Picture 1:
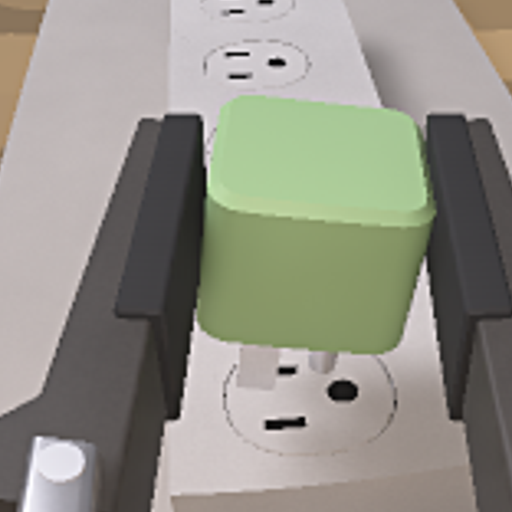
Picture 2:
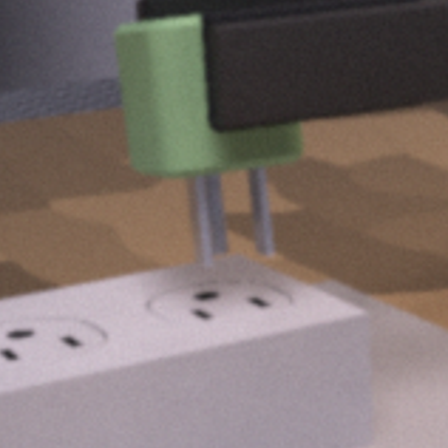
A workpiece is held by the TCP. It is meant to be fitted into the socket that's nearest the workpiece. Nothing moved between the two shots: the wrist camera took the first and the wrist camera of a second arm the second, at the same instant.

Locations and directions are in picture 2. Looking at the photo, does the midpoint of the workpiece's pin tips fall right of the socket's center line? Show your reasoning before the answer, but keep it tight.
Tip at (226, 257), socket at (219, 302)
Gap along the axis ≈ 10.2 mm
Pushed straight in, it lands at (230, 306)
Its miss has a component of 10.9 px right
Scale that way ≈ 4.96 px/mm
Offset = 10.9 / 4.96 = 2.2 mm
Final answer: Yes
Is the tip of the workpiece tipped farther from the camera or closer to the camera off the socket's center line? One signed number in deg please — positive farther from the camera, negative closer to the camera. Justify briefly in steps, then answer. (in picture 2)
If it were straight, the workpiece would be seen about 75° from end-on
It's seen about 82° from end-on
Its top leans 82 - 75 = 7° farther from the camera, so its tip points closer to the camera
Final answer: -7
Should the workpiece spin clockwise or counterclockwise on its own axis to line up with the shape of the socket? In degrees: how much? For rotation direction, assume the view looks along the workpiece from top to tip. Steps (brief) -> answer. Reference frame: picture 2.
Across its tip, its midline runs from (192, 262) to (260, 251)
Matched to the socket, that would run from (194, 263) to (258, 251)
So it's rolled about 7° clockwise
Final answer: 7 deg counterclockwise
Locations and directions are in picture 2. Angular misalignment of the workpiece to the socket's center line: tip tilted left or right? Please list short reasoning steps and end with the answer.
Tip at (226, 257)
30 mm back along its center line: (209, 102)
If it were straight, that would be at (216, 104)
The difference has a component of 6.9 px left
At about 5.2 px/mm, that's 6.9 / 5.2 = 1.3 mm
Its top leans asin(1.3 / 30) = 2° that way, so its tip points right
Final answer: Right
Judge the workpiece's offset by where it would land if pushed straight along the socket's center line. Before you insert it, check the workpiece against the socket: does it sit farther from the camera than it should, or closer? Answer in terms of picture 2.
Closer
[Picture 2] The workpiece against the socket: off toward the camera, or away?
toward the camera
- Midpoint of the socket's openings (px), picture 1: (309, 394)
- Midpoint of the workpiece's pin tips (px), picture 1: (286, 362)
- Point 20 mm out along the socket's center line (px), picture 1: (309, 320)
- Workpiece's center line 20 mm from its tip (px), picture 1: (301, 281)
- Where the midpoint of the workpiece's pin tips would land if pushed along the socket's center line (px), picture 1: (287, 398)
